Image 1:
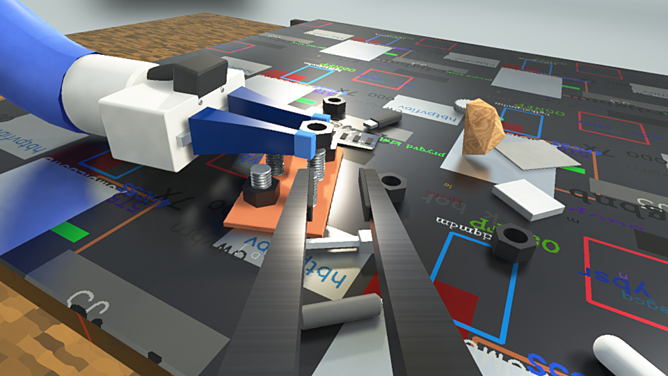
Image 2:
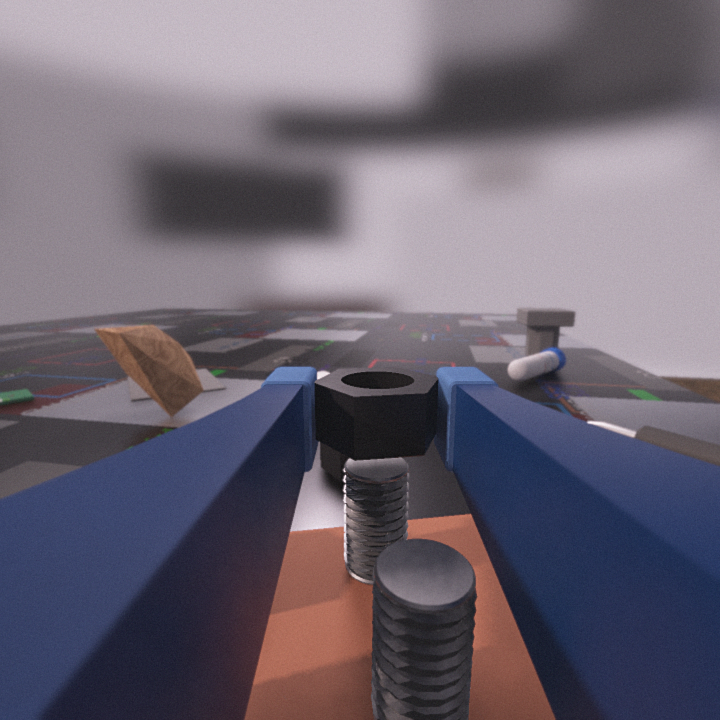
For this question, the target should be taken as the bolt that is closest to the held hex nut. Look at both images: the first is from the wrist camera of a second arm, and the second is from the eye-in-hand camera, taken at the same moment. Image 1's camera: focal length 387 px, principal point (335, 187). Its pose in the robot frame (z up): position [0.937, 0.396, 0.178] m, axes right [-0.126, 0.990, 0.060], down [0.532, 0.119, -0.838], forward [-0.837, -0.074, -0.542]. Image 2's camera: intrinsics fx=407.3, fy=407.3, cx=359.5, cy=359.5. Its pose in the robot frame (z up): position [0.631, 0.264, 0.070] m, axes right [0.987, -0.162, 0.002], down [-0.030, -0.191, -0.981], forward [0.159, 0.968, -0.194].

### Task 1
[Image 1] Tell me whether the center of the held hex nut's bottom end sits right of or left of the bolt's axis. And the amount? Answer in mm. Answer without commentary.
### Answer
0.3 mm left
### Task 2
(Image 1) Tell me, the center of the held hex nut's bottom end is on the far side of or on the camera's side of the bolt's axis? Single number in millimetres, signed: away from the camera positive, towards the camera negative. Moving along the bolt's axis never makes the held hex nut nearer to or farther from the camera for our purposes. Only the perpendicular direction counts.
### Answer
0.0
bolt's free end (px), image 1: (316, 149)
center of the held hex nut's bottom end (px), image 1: (316, 141)
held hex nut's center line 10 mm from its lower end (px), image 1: (316, 130)
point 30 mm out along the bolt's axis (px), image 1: (317, 116)
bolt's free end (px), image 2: (376, 464)
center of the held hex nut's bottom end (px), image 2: (377, 435)
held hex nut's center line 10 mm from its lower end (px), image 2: (377, 394)
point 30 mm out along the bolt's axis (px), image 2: (377, 339)
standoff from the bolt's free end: 7.3 mm
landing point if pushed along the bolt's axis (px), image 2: (376, 464)
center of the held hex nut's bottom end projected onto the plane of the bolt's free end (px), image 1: (316, 149)
